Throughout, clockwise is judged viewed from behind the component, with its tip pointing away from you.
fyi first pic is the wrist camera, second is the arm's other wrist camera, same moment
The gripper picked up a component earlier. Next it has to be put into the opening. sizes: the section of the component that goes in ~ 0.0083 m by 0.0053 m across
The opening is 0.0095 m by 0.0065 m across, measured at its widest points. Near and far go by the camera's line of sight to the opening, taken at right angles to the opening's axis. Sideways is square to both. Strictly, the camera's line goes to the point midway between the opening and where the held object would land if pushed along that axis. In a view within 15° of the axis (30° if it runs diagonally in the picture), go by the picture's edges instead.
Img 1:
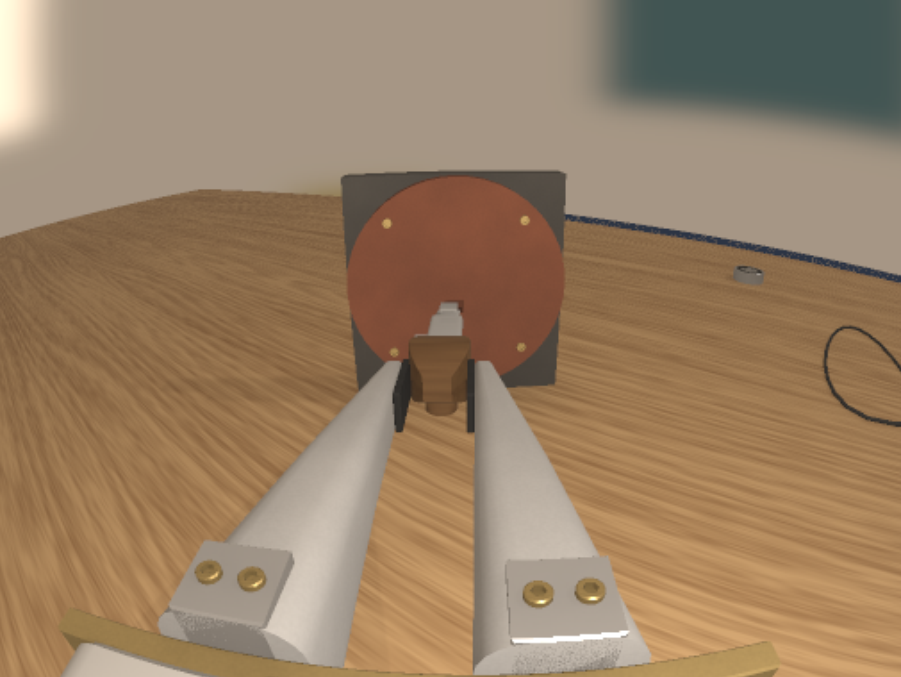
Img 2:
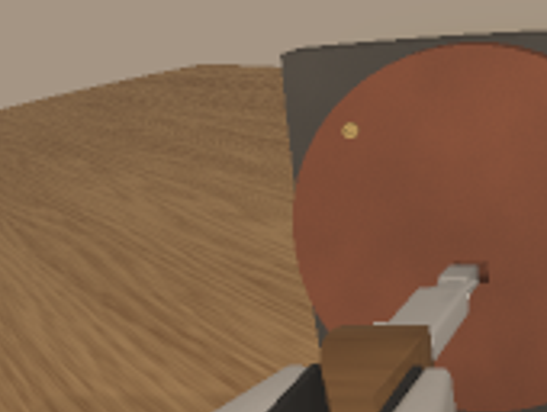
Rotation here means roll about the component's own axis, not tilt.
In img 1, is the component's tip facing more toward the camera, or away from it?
away
